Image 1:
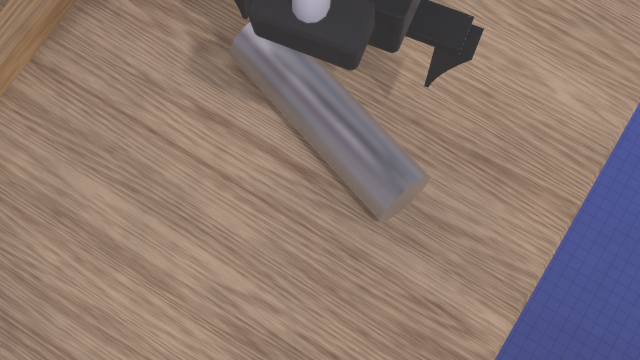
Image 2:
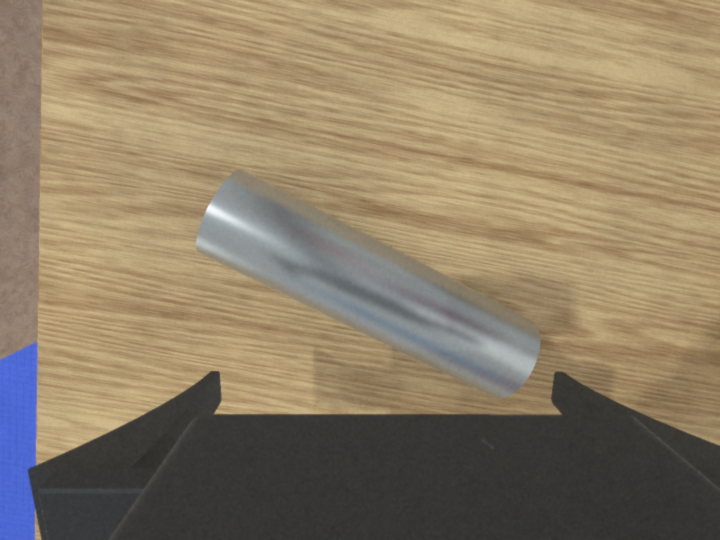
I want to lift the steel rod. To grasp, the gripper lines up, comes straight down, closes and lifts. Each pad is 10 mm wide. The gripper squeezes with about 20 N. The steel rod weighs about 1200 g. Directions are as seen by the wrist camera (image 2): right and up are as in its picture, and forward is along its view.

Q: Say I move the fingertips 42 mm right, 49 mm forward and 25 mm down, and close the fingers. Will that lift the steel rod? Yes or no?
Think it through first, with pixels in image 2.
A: Open fingertips: (358, 410) and (593, 411)
Their height above the table: 24 mm
Way in: clear.
Between the pads: nothing. They close 2 mm to the side of it.
Answer: No

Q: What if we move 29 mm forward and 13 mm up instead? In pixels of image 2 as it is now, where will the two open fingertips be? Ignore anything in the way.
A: (247, 329) and (515, 330)

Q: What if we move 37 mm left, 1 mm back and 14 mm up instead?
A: (98, 341) and (434, 342)

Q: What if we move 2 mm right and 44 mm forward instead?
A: (263, 354) and (506, 355)

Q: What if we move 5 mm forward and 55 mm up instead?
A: (226, 209) and (545, 211)

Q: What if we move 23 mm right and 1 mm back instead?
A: (294, 386) and (628, 387)

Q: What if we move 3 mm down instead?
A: (220, 396) and (552, 397)
